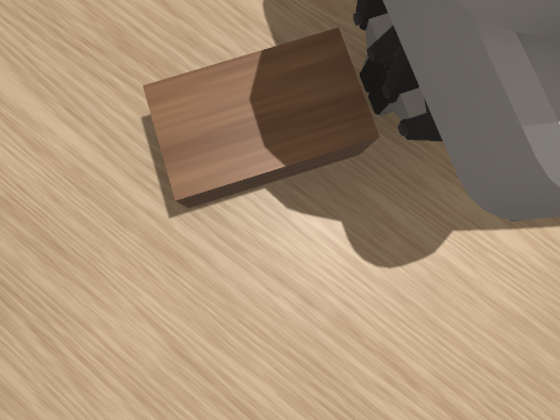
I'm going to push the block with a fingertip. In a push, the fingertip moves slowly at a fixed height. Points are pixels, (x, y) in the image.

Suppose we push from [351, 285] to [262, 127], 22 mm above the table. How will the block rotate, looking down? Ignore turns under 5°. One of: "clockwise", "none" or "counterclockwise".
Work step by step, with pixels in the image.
In the image, it goes mostly up.
The center of mass is at [259, 122].
The push's line passes through the center of mass.
Pushing up, through the center of mass, slides it with almost no turn.
Answer: none
